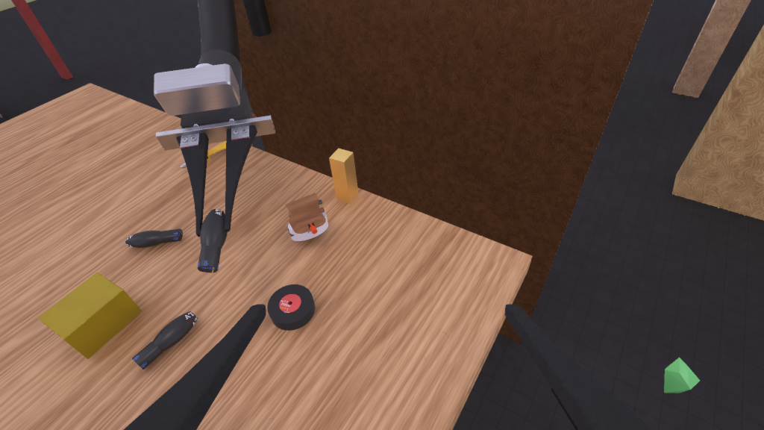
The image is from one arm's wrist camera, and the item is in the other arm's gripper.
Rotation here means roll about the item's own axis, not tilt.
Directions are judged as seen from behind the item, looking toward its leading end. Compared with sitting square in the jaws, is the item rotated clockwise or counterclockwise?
counterclockwise
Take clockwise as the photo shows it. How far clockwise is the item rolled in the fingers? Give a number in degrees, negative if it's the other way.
24
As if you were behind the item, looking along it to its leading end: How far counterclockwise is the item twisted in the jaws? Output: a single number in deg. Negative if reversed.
24
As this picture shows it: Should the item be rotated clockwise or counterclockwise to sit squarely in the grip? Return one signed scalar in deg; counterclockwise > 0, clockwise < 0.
24
